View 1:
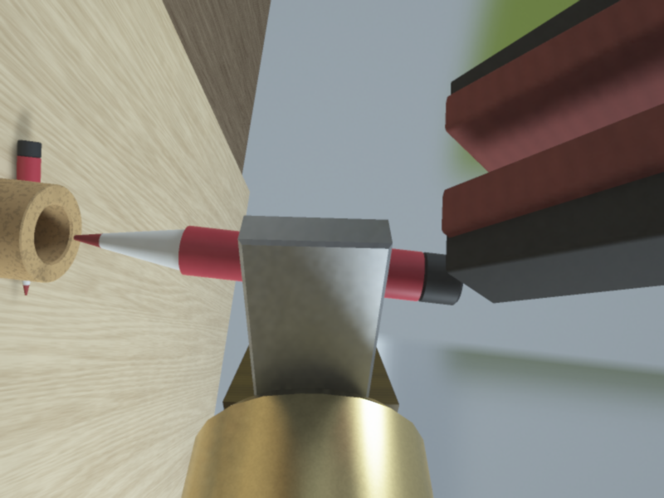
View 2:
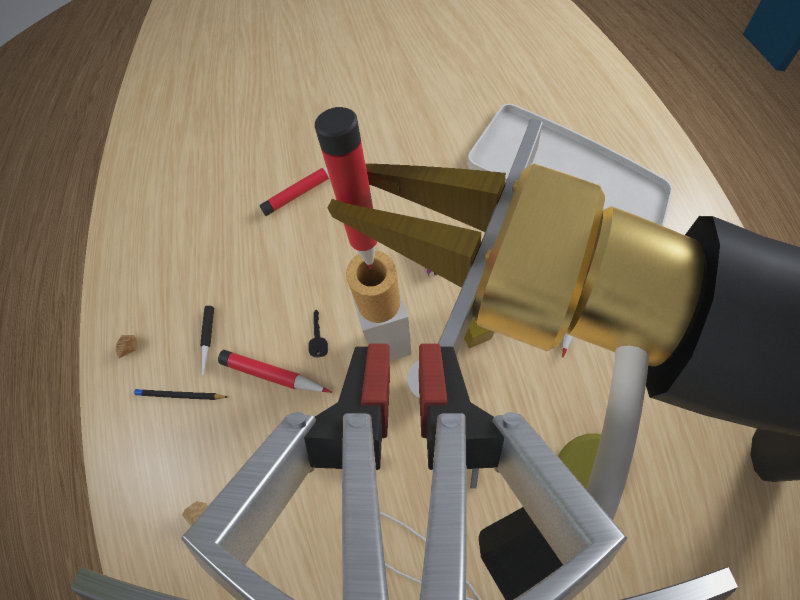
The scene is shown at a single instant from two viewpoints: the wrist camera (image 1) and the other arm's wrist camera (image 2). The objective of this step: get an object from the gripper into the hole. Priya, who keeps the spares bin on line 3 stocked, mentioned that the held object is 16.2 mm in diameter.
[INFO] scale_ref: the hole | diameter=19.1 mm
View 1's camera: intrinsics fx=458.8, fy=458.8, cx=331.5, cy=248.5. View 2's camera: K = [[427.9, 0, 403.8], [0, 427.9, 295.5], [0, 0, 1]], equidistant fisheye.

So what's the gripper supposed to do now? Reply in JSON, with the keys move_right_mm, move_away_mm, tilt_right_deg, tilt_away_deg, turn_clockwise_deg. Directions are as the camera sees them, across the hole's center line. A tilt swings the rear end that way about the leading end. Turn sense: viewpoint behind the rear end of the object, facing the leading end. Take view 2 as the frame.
{"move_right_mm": -0.6, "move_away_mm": 0.5, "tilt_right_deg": 0, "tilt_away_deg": 0, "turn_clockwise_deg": 0}

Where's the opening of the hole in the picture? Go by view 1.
(54,233)

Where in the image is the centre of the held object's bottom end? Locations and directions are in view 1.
(74,237)

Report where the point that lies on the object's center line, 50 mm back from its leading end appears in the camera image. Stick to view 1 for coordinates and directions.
(227,254)

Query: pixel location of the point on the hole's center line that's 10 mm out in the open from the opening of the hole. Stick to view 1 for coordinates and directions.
(85,237)

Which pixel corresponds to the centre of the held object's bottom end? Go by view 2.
(371,267)

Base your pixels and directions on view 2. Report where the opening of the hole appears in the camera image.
(371,272)

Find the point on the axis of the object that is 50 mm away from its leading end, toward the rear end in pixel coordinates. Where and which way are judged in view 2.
(360,225)

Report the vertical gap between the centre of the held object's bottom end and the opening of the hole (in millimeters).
7.1 mm

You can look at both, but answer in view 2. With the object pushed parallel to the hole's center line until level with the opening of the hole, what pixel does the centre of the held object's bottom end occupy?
(372,272)

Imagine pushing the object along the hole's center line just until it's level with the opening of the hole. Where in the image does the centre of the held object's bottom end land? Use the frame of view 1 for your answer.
(53,235)

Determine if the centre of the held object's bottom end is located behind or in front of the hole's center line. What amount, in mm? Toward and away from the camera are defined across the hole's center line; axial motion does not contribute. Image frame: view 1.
in front, 0.6 mm
